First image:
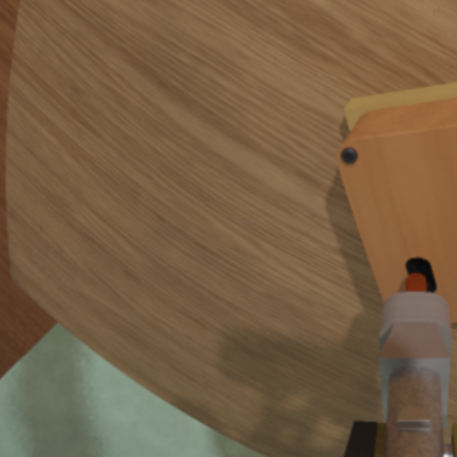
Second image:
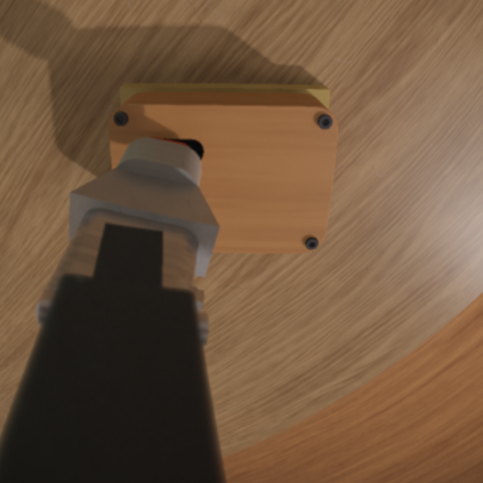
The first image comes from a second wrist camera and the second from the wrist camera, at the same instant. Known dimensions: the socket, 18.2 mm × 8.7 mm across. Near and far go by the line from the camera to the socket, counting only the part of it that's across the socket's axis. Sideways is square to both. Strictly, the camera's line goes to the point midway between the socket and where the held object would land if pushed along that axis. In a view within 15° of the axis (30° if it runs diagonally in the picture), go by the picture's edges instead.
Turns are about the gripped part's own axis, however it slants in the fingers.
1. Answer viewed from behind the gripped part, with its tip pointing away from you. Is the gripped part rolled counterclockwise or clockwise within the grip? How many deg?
0.0 degrees
